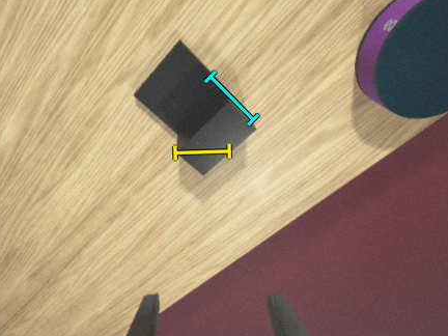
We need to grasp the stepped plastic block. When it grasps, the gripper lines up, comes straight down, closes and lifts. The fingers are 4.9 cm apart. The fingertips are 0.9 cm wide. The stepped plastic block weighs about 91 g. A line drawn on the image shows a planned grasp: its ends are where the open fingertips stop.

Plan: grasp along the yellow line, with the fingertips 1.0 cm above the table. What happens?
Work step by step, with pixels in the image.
Open fingertips: (175, 152) and (229, 151)
Way in: clear.
The fingers overlap it by 3.5 cm from their tips.
They meet a corner or a slope.
That's too steep for friction to hold.
Answer: It slips out as the fingers close.
